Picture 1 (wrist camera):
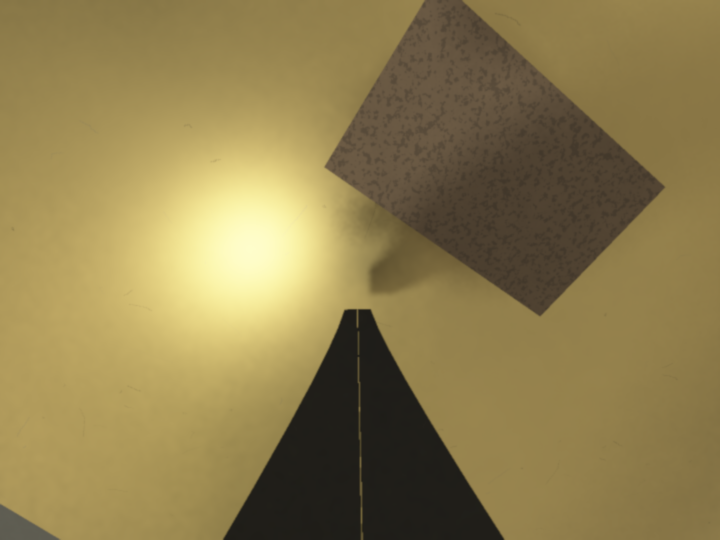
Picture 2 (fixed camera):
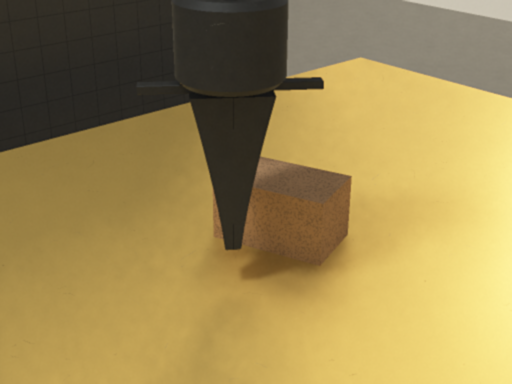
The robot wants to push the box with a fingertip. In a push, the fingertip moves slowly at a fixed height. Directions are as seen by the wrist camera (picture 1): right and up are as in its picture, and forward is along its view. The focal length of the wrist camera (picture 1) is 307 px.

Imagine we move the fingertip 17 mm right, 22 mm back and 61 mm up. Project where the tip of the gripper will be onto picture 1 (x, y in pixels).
[399, 176]

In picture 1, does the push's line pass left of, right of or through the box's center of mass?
Left of it

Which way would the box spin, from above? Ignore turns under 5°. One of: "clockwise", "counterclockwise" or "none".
clockwise

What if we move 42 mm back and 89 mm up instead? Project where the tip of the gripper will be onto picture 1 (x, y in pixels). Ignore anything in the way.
[356, 74]

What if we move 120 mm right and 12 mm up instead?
[613, 295]
